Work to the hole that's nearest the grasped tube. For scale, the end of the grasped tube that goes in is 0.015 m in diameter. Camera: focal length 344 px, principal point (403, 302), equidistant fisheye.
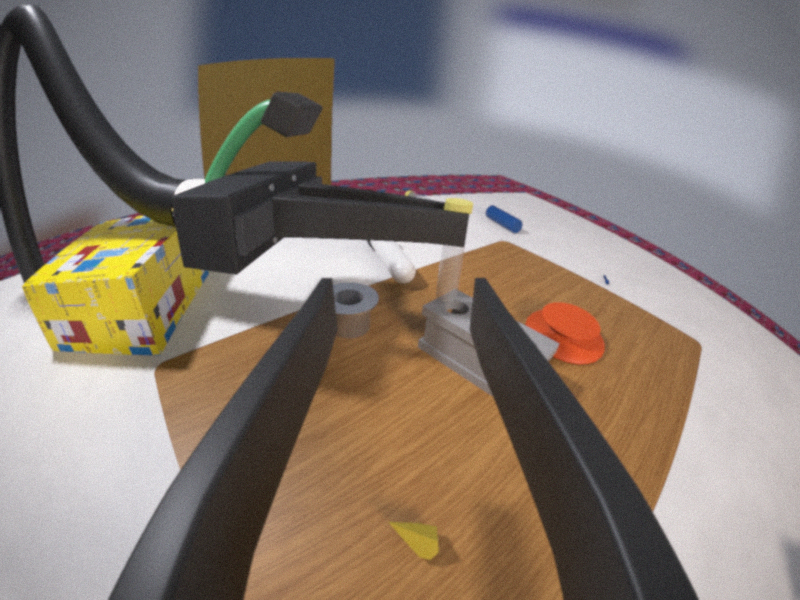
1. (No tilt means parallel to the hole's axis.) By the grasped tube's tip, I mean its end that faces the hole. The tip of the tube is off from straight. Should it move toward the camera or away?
away
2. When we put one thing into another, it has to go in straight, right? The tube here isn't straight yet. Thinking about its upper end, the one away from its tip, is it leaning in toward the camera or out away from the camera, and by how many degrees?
Out away from the camera, 2 degrees.
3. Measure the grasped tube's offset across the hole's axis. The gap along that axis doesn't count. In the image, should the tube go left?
No
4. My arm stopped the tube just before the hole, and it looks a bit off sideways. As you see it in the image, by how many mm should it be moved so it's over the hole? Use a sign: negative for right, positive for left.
-9 mm
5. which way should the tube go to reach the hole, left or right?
right
